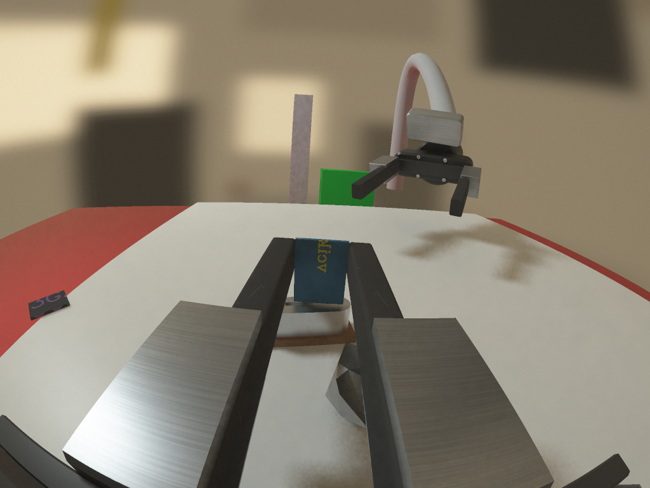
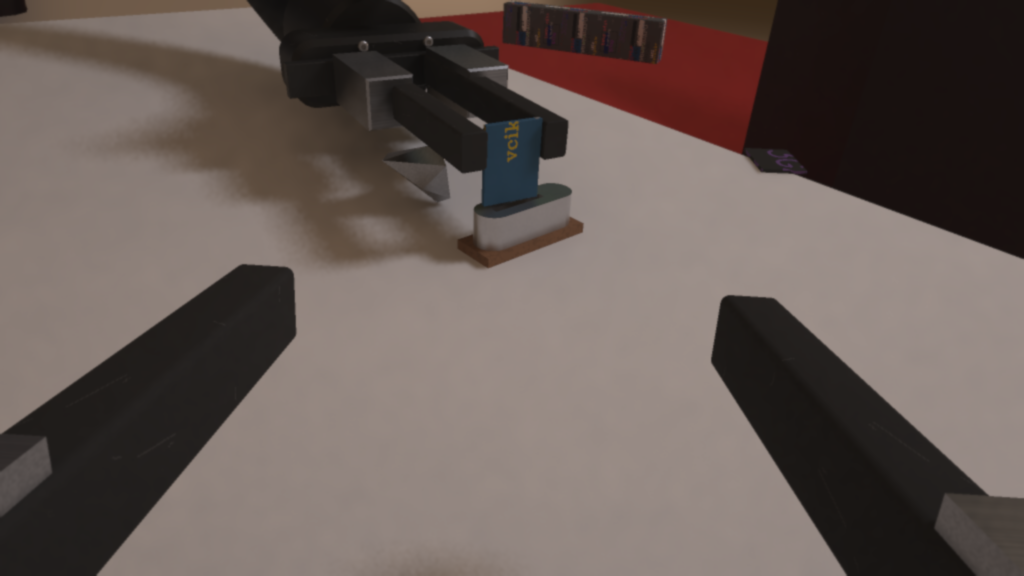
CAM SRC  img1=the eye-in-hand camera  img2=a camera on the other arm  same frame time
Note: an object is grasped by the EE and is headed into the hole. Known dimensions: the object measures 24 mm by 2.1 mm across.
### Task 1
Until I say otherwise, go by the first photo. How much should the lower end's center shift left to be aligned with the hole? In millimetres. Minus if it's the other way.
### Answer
3.7
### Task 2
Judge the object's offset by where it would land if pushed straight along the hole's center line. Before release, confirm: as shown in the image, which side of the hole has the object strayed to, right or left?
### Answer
Right
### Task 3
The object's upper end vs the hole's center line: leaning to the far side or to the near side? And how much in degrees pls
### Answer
0.0 deg
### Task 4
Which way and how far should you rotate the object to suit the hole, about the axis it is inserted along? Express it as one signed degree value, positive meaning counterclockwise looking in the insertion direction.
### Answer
+11.0°
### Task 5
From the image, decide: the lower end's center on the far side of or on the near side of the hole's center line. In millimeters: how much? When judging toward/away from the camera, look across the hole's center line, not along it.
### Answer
near side, 0.7 mm
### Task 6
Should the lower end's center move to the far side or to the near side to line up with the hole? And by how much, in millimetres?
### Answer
far side, 0.7 mm
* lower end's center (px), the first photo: (318, 302)
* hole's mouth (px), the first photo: (310, 303)
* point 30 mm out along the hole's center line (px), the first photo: (313, 245)
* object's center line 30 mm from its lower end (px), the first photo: (322, 243)
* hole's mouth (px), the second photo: (518, 202)
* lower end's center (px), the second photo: (509, 200)
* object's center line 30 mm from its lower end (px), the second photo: (513, 126)
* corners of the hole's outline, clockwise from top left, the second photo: (491, 209), (539, 193), (544, 196), (496, 211)
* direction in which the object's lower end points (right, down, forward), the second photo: [-0.04, 0.85, 0.52]
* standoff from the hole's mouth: 1.3 mm
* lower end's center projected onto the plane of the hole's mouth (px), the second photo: (509, 203)
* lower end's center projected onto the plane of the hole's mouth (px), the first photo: (318, 304)
